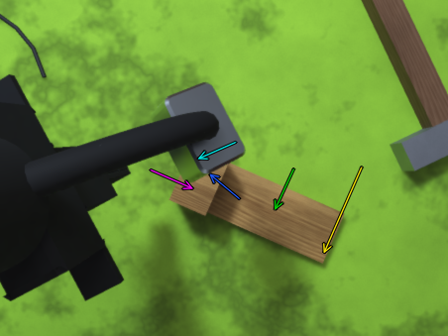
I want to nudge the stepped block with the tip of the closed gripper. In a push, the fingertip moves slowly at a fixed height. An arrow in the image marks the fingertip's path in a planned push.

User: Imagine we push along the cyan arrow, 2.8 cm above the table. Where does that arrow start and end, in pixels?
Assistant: From [235, 142] to [199, 158]

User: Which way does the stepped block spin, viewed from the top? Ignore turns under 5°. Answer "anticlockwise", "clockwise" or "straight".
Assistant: anticlockwise
